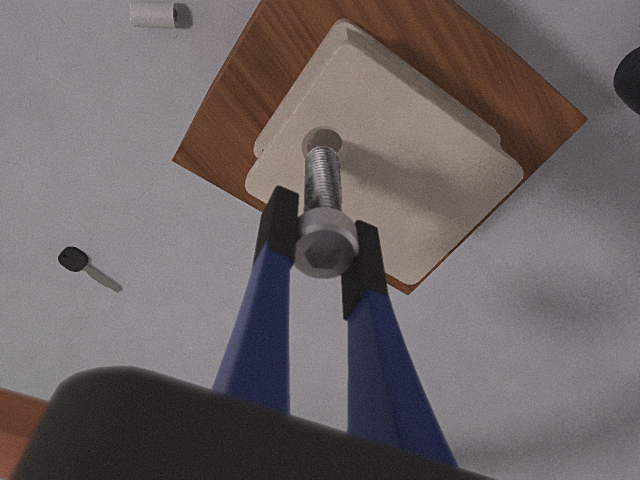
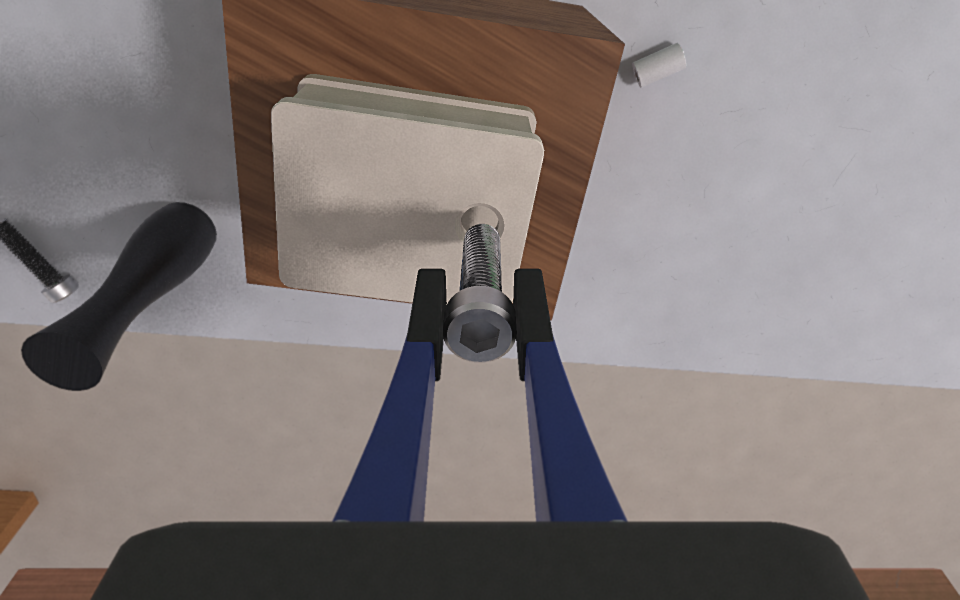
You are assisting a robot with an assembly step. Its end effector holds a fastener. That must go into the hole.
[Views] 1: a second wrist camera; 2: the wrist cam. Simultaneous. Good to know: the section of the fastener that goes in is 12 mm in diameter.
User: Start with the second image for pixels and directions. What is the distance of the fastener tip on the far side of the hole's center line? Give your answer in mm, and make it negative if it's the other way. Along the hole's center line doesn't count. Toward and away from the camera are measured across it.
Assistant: -0.4
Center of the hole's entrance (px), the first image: [324, 147]
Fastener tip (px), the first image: [322, 160]
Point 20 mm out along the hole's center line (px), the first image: [325, 173]
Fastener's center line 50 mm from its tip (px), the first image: [323, 246]
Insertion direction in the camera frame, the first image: [0.00, -0.56, 0.83]
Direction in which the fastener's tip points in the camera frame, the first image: [0.00, -0.58, 0.81]
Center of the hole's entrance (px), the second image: [479, 226]
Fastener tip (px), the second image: [482, 239]
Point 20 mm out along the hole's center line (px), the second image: [479, 254]
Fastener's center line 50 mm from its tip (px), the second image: [479, 326]
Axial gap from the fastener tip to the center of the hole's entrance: 10.5 mm
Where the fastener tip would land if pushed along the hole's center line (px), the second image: [481, 225]
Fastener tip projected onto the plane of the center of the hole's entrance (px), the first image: [322, 147]
